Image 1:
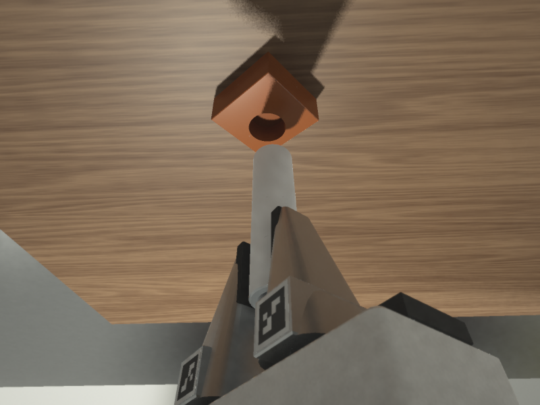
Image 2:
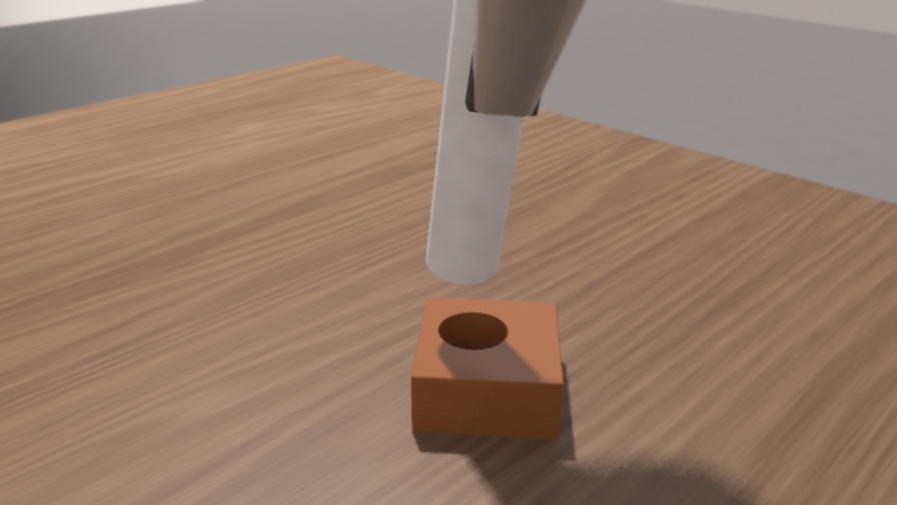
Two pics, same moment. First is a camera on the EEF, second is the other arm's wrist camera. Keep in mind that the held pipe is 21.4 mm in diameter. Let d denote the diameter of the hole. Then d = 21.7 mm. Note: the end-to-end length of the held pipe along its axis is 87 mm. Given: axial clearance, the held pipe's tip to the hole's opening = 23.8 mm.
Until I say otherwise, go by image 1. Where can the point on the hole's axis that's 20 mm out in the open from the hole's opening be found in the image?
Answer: (267, 152)
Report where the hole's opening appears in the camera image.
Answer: (267, 127)
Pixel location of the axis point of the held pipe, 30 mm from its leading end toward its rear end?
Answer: (273, 197)
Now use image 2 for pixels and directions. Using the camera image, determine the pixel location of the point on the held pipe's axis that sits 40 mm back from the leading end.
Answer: (479, 139)
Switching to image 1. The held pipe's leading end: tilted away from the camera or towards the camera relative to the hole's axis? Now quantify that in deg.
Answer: away, 9°
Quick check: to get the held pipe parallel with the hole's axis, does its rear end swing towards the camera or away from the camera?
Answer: away
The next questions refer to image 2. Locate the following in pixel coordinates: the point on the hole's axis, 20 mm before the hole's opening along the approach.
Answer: (474, 273)
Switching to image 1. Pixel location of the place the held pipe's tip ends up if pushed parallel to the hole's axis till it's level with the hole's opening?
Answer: (272, 131)
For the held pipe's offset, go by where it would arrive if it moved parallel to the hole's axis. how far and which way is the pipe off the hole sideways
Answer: 3.0 mm right
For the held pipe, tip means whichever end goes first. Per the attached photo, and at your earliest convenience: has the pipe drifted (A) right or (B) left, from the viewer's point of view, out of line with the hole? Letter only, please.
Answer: A
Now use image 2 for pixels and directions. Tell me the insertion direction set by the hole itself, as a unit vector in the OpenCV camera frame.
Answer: [-0.01, 0.89, 0.46]
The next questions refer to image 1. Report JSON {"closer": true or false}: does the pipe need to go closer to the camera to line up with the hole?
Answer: {"closer": true}
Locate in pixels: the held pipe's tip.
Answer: (272, 160)
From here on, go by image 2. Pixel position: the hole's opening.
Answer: (473, 330)
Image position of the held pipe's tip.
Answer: (461, 262)
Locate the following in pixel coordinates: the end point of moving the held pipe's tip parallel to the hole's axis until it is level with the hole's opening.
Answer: (460, 330)
